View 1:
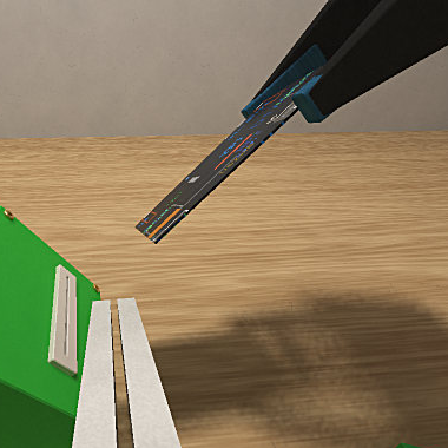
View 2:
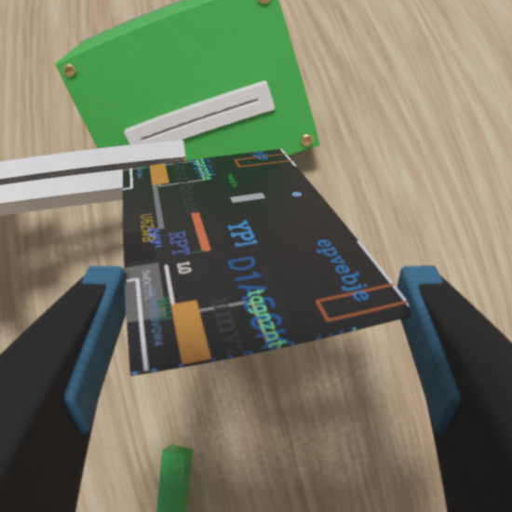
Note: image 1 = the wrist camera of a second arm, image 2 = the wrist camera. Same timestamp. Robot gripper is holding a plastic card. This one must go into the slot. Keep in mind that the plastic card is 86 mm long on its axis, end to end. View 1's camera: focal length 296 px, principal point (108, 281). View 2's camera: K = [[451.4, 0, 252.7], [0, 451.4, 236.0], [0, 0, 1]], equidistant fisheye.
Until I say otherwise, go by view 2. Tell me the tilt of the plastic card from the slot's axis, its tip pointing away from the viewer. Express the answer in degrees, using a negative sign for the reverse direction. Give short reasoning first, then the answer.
Tip at (203, 159)
50 mm back along its center line: (237, 238)
If it were straight, that would be at (198, 253)
The difference has a component of 14.8 px toward the viewer
At about 3.34 px/mm, that's 14.8 / 3.34 = 4.4 mm
Its tail end leans asin(4.4 / 50) = 5° that way, so its tip points away from the viewer
Answer: 5

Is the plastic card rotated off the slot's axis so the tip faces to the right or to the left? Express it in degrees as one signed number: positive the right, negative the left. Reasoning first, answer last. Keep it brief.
Tip at (203, 159)
50 mm back along its center line: (237, 238)
If it were straight, that would be at (198, 253)
The difference has a component of 37.0 px to the right
At about 4.2 px/mm, that's 37.0 / 4.2 = 8.8 mm
Its tail end leans asin(8.8 / 50) = 10° that way, so its tip points to the left
Answer: -10

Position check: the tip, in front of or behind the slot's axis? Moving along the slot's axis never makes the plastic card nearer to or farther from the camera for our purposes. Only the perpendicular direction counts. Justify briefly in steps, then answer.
View 2: tip at (203, 159), slot at (198, 119)
View 1: tip at (142, 233), slot at (67, 309)
Let g be the gap along the axis, d the offset away from view 2's camera, and s the offset to the right in view 2
s ≈ 3.2 mm
In view 2 it looks 12.9 mm out along the axis: 0.37 g + 0.93 d - 0.02 s = 12.9
In view 1 it looks 44.6 mm out along the axis: 0.88 g + 0.05 d + 0.48 s = 44.6
Solving: g = 49.3 mm, d = -5.7 mm
Answer: In front

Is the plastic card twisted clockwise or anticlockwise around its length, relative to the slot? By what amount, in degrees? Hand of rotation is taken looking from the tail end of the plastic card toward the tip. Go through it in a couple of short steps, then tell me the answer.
Across its tip, its midline runs from (126, 170) to (277, 150)
Matched to the slot, that would run from (133, 189) to (274, 130)
So it's rolled about 17° clockwise
Answer: 17° clockwise
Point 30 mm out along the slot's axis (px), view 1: (115, 272)
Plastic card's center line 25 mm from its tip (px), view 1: (187, 191)
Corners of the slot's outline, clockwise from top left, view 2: (142, 138), (255, 99), (256, 102), (144, 140)
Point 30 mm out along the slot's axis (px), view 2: (195, 149)
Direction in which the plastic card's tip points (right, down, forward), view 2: [-0.25, -0.52, 0.81]
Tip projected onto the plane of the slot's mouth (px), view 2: (206, 107)
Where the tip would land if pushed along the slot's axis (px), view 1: (61, 297)

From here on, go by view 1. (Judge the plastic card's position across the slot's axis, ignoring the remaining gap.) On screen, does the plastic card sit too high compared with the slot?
Yes

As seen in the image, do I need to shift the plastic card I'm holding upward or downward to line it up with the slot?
downward
